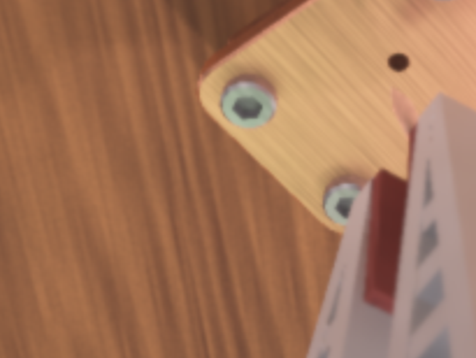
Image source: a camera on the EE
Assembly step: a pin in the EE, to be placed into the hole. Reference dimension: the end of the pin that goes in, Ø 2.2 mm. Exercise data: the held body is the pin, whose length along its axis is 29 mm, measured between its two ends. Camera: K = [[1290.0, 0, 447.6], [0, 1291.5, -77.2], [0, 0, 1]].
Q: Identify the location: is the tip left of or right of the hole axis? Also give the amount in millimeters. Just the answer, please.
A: Left, 0.5 mm

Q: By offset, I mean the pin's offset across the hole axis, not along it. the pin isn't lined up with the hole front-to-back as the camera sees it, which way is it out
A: forward, toward the camera

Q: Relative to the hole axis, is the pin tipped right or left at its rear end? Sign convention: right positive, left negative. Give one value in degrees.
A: 19

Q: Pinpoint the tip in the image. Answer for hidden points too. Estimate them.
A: (392, 88)

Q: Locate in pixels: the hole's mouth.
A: (398, 62)

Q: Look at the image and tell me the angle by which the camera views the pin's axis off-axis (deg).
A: 39°

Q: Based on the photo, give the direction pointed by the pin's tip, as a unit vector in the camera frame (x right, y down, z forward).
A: [-0.33, -0.45, 0.83]

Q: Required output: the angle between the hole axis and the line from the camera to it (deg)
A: 34°

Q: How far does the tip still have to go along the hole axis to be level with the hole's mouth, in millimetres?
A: 6.1 mm

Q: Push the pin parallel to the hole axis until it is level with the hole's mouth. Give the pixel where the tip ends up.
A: (395, 55)

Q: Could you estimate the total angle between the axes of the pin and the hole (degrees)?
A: 19°
